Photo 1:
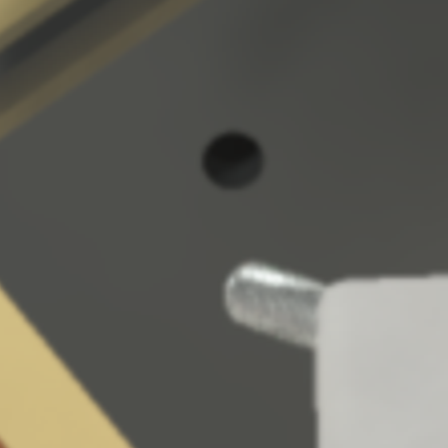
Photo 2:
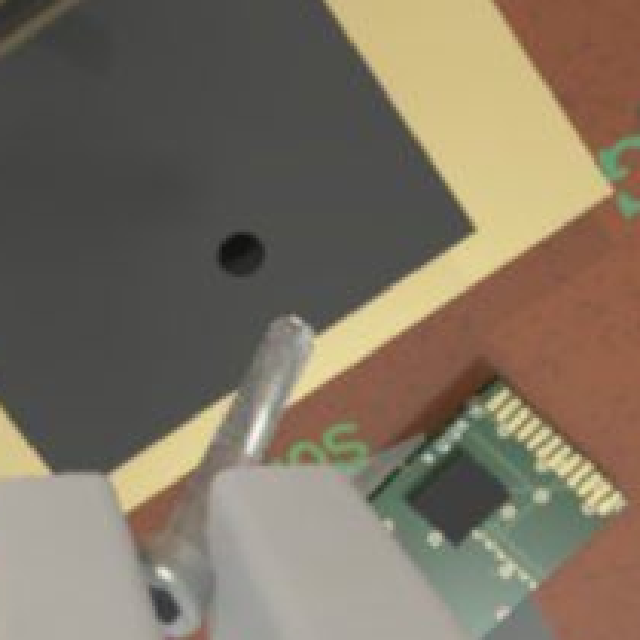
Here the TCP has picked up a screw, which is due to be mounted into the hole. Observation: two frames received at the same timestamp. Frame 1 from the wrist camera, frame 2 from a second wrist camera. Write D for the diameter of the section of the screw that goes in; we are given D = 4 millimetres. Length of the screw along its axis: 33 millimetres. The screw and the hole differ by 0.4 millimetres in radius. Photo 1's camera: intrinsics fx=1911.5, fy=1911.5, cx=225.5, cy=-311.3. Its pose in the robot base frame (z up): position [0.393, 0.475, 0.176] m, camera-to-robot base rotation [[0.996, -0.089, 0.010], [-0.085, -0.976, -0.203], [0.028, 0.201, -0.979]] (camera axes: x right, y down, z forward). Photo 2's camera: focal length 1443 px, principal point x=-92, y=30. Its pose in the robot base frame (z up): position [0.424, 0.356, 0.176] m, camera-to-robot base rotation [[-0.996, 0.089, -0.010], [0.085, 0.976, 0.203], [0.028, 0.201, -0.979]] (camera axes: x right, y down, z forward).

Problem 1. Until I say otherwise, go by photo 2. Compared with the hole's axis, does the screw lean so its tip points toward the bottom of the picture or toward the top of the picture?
up
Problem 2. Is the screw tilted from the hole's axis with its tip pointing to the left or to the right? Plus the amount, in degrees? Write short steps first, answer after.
Tip at x=293, y=335
30 mm back along its center line: x=172, y=574
If it were straight, that would be at x=424, y=520
The difference has a component of 223.9 px to the left
At about 14.52 px/mm, that's 223.9 / 14.52 = 15.4 mm
Its tail end leans asin(15.4 / 30) = 31° that way, so its tip points to the right
=> 31° right
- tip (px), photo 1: x=249, y=292
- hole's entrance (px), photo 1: x=232, y=160
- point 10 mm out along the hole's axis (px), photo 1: x=237, y=222
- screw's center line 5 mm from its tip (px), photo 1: x=292, y=307
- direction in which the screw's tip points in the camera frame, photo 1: [-0.54, 0.07, 0.84]
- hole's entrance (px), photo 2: x=241, y=254
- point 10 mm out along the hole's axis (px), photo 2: x=268, y=292
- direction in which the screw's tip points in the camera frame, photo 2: [0.49, -0.40, 0.77]
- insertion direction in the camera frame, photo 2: [-0.03, -0.20, 0.98]
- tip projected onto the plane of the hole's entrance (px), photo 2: x=236, y=254
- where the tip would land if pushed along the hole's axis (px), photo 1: x=239, y=160
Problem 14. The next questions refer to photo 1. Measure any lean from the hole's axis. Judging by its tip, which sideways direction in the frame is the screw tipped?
Left
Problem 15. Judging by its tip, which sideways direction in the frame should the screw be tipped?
Right
